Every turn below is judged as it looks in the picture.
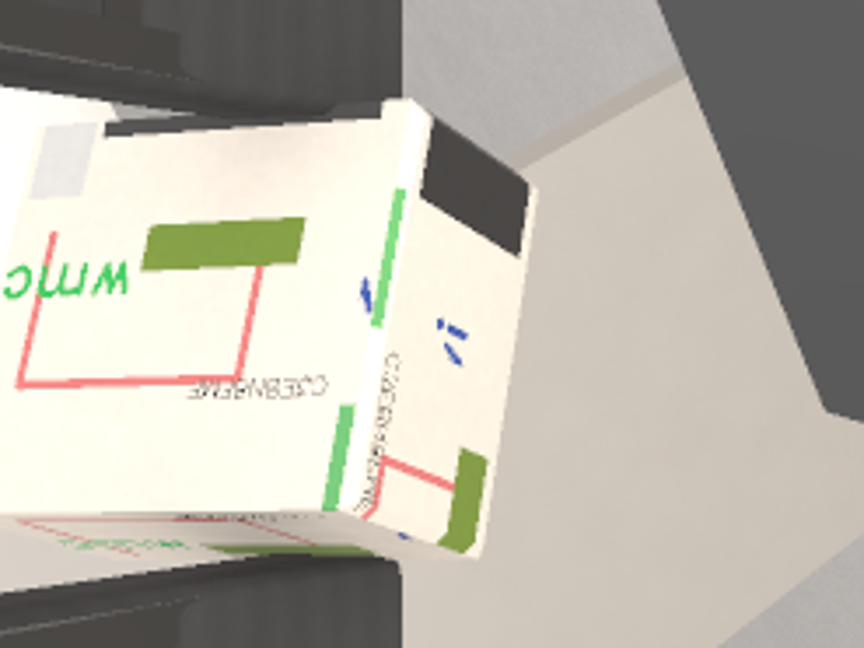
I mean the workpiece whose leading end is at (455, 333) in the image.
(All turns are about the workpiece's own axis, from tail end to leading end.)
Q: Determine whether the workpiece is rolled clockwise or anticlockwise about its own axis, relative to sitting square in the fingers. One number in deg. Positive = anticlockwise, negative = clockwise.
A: -18

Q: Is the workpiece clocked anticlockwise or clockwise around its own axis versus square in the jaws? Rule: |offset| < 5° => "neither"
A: clockwise
